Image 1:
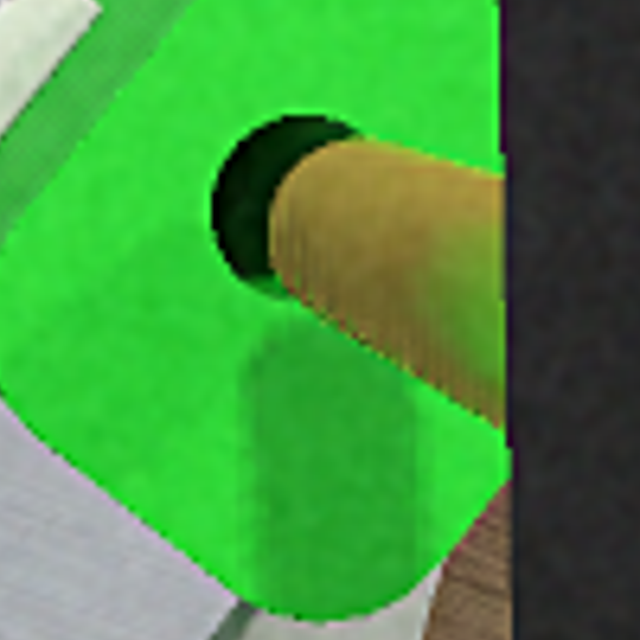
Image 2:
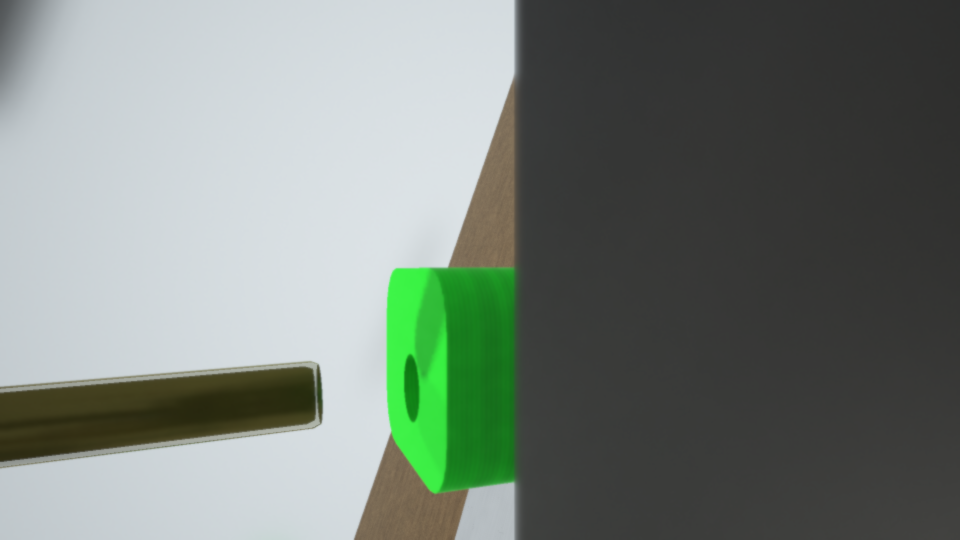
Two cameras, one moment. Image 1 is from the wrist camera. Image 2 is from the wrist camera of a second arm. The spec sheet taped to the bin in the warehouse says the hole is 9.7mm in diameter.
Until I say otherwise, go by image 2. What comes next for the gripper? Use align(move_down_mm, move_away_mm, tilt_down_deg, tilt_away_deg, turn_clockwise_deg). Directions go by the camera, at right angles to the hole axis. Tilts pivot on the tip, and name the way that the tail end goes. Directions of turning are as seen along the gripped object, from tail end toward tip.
align(0.1, 0.1, -2, 1, 0)
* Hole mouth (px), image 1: (304, 209)
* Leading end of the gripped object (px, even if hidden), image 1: (358, 231)
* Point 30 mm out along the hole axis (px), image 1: (442, 256)
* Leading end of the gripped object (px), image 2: (319, 393)
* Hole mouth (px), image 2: (411, 387)
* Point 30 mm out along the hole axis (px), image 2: (176, 405)
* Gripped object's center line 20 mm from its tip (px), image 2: (150, 411)
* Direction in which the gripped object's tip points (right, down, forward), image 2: [0.93, -0.03, 0.37]
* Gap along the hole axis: 12.7 mm
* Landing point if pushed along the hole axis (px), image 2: (411, 386)
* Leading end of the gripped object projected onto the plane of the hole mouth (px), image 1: (305, 212)

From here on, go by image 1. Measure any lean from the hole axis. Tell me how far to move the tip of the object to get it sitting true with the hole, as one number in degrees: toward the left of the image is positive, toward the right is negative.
2.2°

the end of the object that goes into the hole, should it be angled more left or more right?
left
